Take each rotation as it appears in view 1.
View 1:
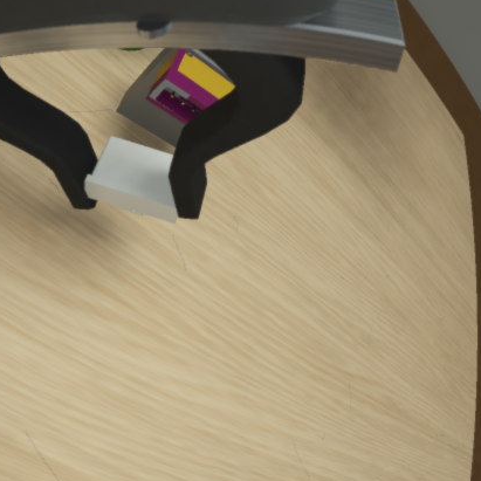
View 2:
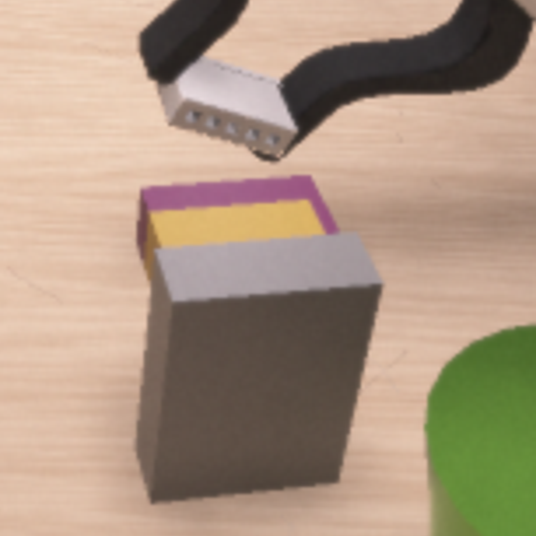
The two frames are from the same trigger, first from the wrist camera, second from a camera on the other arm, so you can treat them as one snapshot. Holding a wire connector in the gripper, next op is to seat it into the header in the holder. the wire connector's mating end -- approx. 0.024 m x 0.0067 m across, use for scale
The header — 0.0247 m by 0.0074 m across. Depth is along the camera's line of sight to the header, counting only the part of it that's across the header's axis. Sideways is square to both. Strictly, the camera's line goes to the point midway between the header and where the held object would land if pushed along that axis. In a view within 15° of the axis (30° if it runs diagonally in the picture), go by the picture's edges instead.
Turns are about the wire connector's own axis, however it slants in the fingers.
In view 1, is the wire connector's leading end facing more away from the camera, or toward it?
Away
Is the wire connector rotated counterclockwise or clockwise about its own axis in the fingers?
Clockwise
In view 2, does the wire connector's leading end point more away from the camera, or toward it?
Toward
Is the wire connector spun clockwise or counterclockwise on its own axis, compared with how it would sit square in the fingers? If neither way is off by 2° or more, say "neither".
Clockwise
